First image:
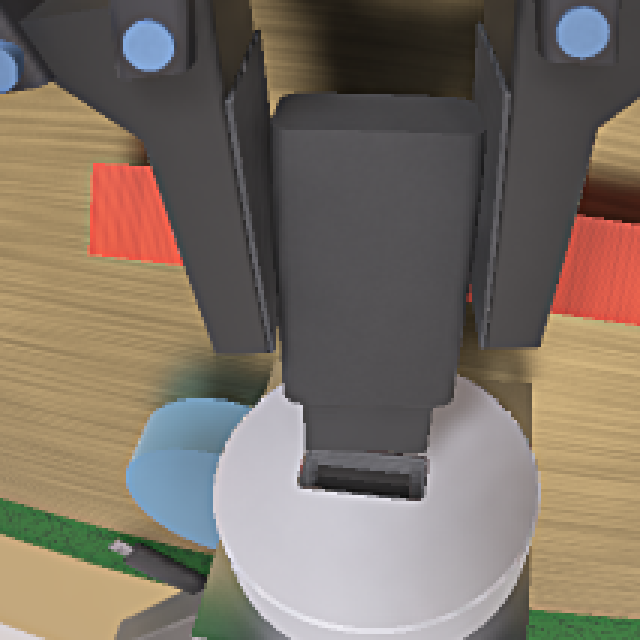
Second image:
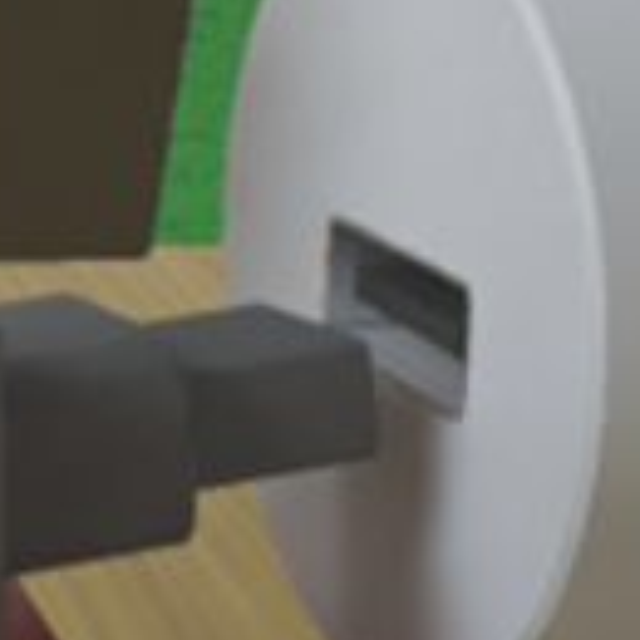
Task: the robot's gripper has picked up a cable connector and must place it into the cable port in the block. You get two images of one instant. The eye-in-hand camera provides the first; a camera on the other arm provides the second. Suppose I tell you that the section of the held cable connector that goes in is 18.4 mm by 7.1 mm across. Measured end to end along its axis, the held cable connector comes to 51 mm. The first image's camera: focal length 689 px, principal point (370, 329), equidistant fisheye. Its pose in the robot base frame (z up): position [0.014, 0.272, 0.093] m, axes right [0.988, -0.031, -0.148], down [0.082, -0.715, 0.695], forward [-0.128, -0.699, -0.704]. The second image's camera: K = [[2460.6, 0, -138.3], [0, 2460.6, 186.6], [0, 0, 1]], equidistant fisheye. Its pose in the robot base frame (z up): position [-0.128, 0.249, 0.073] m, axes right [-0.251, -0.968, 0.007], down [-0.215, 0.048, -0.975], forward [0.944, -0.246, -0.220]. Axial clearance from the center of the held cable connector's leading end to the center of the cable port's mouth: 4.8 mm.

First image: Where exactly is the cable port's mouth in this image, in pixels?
(363, 472)

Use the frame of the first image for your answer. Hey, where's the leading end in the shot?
(366, 435)

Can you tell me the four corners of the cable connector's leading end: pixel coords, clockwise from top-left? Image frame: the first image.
(308, 417), (424, 420), (427, 453), (305, 450)

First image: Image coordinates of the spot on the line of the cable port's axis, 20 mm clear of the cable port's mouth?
(357, 388)

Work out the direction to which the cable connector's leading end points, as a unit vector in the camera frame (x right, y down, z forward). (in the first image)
[-0.03, 0.78, 0.62]

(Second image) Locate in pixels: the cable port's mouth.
(393, 312)

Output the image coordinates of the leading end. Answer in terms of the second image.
(318, 375)

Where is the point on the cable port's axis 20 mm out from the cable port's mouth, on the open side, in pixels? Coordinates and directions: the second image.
(86, 335)

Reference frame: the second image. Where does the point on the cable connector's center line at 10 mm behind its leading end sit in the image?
(163, 403)

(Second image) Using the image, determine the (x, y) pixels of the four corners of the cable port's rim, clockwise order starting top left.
(331, 215), (471, 290), (461, 419), (324, 331)

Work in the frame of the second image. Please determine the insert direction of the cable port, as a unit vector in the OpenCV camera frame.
[0.97, -0.05, 0.25]

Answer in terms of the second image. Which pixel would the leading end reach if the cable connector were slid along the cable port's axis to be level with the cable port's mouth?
(389, 369)

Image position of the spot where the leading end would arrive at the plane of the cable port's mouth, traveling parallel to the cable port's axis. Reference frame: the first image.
(367, 453)

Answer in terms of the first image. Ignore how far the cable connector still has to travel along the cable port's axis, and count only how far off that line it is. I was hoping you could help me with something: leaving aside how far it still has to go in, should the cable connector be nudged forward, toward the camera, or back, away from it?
forward

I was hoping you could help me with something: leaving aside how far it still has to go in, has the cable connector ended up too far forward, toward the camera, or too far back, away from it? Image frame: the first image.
back

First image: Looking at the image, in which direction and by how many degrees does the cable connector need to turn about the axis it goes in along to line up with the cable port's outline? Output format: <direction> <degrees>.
clockwise 8

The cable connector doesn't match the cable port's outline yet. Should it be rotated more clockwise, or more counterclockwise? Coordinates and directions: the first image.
It should be rotated more clockwise.

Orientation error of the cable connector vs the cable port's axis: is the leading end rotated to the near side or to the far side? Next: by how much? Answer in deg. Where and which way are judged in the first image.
6° to the near side

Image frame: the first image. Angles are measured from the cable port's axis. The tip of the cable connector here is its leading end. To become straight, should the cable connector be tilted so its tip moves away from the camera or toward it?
It should be tilted so its tip moves away from the camera.

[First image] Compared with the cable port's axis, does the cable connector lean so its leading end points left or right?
left

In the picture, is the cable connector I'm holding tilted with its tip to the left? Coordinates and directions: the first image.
Yes

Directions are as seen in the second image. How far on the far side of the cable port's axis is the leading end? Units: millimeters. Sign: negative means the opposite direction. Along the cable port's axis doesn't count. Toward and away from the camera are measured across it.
1.2
